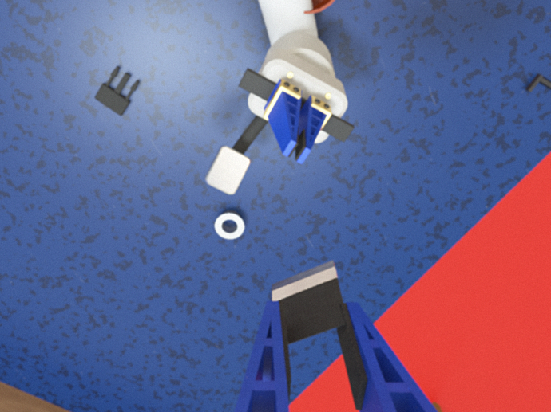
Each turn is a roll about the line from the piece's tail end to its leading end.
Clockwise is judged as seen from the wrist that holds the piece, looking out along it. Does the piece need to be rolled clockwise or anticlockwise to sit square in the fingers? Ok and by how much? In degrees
clockwise, 28.6°

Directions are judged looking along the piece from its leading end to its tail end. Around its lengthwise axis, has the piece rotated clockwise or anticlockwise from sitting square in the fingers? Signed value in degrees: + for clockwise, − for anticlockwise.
28.6

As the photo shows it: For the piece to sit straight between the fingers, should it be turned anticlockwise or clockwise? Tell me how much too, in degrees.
clockwise, 28.6°

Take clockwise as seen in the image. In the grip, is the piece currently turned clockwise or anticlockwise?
anticlockwise
